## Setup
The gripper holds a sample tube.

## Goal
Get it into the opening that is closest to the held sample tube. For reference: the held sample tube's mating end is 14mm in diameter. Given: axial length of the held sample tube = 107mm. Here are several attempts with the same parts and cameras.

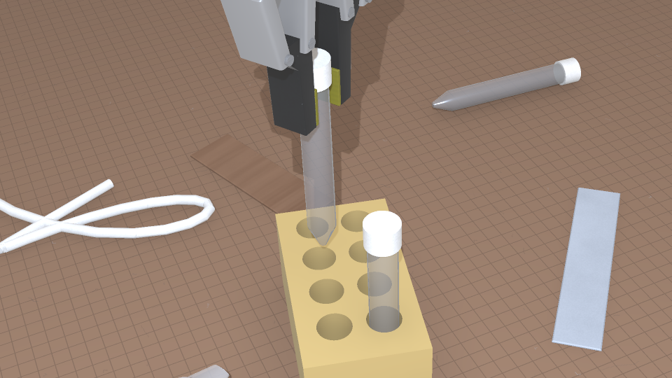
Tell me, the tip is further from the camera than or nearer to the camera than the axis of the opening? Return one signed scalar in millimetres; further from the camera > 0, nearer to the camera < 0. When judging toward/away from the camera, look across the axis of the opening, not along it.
-1.9
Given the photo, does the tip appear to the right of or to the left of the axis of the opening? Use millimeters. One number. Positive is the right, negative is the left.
2.5
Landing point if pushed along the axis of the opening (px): [324, 260]
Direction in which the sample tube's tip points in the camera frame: [0.04, 0.76, 0.65]

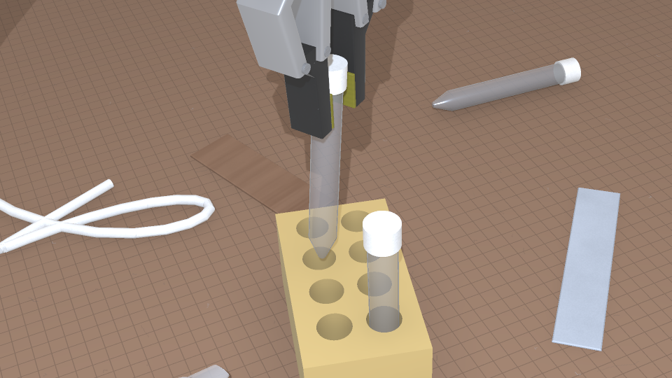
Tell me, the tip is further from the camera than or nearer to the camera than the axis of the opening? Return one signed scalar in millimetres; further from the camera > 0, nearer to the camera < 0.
-1.0
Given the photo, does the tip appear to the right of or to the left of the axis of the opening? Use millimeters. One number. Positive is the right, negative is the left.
1.4
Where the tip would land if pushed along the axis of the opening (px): [322, 259]
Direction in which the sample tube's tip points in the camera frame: [-0.03, 0.83, 0.56]

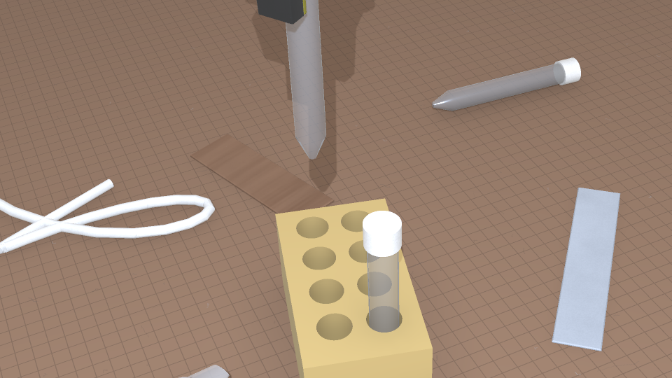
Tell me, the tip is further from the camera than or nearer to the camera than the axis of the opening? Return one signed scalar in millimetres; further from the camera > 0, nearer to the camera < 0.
-0.5
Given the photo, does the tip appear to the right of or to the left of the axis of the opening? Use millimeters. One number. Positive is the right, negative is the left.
0.5
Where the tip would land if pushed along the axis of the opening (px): [320, 258]
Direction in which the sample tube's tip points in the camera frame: [0.04, 0.77, 0.64]
